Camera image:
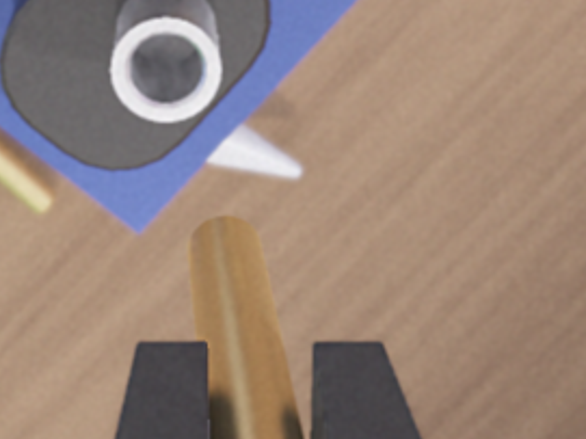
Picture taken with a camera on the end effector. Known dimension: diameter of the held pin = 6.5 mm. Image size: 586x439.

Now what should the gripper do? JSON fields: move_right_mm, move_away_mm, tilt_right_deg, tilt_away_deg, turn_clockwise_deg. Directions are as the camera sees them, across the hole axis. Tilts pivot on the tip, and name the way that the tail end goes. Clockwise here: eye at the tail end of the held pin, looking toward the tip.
{"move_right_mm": -5.1, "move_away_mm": -1.2, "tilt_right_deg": -2, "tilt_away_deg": 0, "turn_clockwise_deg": 0}
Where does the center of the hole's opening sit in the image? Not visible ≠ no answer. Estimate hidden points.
(166, 70)
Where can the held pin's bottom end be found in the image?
(223, 245)
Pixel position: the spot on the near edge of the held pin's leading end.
(222, 219)
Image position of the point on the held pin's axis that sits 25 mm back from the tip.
(253, 428)
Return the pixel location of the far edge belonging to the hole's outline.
(167, 105)
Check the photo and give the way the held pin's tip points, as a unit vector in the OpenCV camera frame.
[-0.06, -0.23, 0.97]
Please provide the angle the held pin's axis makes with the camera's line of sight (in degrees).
29 degrees
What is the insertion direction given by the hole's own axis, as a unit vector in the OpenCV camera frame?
[-0.02, -0.23, 0.97]
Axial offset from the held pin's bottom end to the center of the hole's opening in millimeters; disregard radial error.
40.2 mm
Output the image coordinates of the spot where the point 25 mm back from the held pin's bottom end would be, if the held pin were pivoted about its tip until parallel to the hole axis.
(239, 428)
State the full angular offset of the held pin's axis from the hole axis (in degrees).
2 degrees
